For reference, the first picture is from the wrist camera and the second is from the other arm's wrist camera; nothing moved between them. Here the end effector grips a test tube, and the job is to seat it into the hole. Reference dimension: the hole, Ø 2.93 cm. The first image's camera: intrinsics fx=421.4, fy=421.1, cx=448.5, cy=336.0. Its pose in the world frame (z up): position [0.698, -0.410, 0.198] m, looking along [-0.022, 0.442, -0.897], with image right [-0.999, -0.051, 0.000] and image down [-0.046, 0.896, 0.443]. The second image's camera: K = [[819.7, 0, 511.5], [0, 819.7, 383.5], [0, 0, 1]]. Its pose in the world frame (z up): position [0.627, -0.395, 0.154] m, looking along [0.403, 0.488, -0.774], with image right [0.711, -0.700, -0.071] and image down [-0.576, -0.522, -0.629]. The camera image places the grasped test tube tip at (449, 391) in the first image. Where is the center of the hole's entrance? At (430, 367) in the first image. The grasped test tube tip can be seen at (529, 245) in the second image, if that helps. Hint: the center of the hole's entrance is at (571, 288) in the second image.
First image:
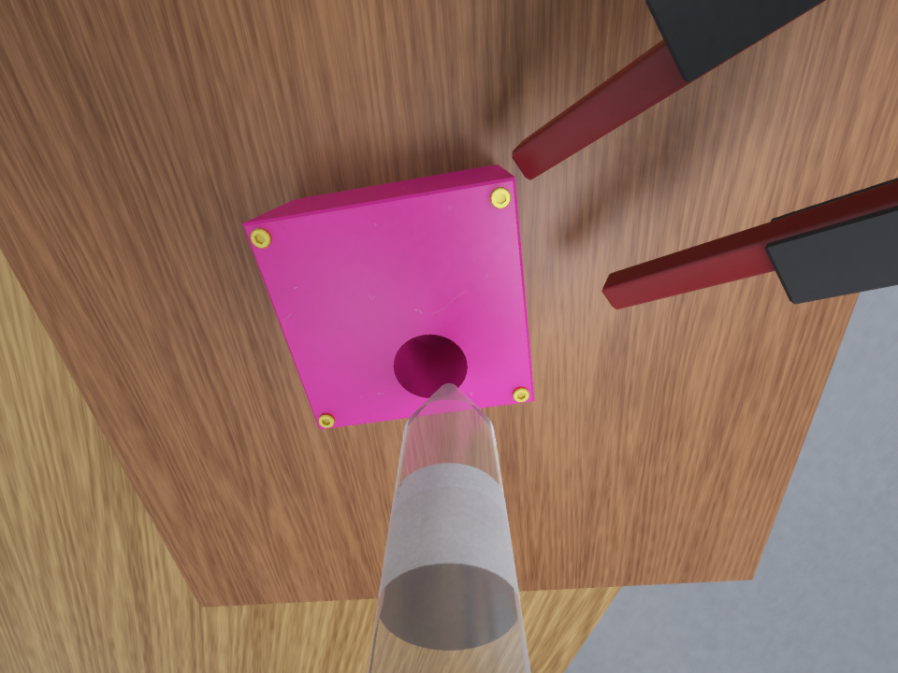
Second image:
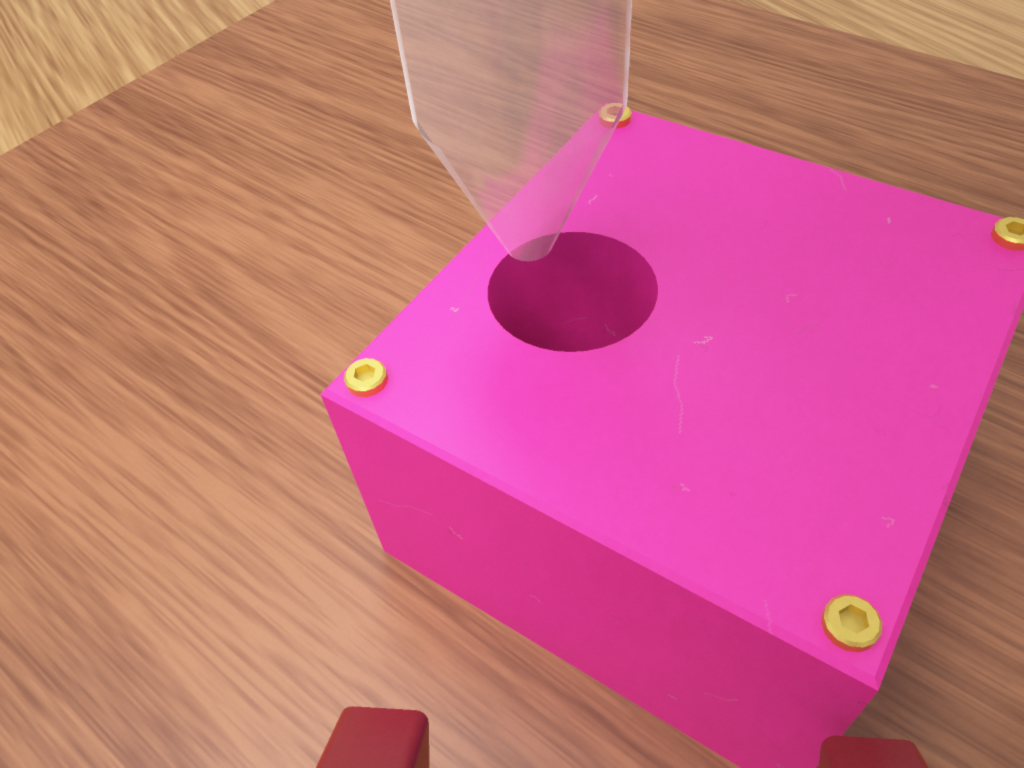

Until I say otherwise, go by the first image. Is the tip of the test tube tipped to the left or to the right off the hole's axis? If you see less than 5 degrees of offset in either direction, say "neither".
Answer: neither
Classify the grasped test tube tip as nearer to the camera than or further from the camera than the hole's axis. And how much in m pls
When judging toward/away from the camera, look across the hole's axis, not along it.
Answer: 0.002 m further
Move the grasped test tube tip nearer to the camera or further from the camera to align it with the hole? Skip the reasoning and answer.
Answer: nearer
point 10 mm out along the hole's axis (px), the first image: (429, 381)
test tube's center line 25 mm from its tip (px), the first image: (449, 435)
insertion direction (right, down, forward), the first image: [0.00, -0.44, 0.90]
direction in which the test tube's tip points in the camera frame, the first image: [0.00, -0.44, 0.90]
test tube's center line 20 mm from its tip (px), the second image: (521, 135)
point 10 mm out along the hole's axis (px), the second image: (571, 243)
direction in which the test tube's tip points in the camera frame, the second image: [0.07, 0.63, 0.77]
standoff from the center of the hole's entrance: 0.013 m
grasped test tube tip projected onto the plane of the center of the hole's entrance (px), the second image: (533, 305)
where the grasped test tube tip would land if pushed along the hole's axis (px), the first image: (449, 372)
